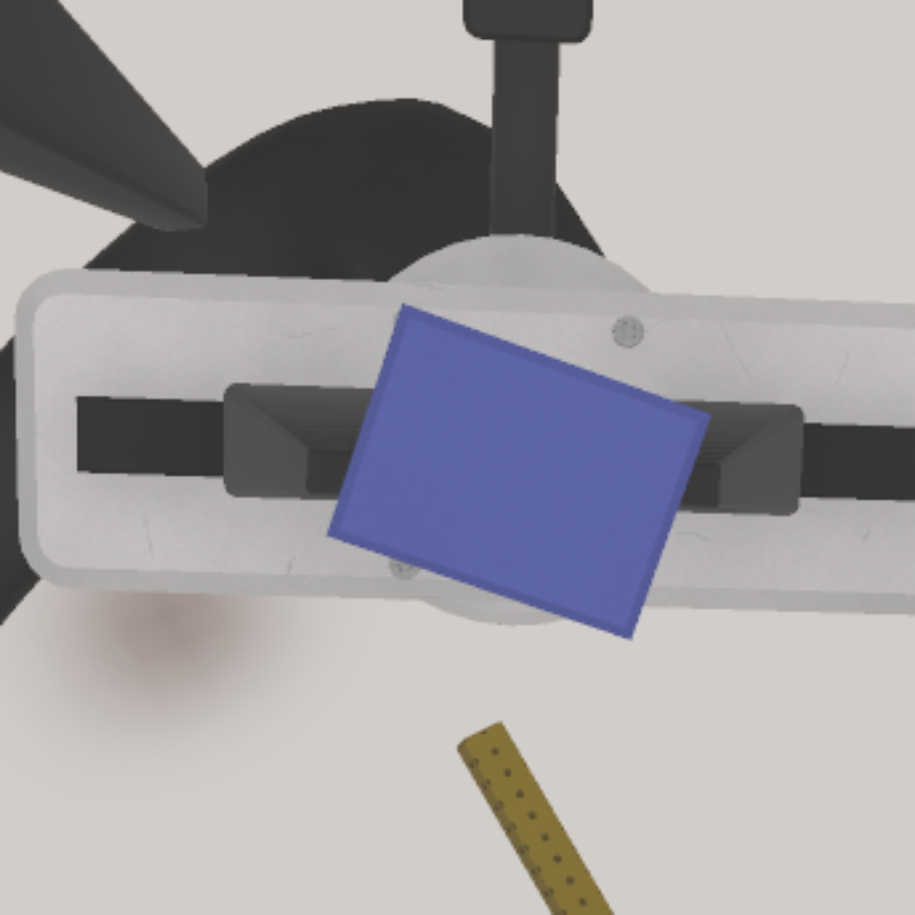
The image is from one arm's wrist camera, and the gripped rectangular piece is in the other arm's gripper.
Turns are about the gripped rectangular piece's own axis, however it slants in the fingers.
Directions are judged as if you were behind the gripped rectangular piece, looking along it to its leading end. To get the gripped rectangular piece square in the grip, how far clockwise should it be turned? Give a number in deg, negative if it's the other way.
+17.4
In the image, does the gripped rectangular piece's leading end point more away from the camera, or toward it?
toward
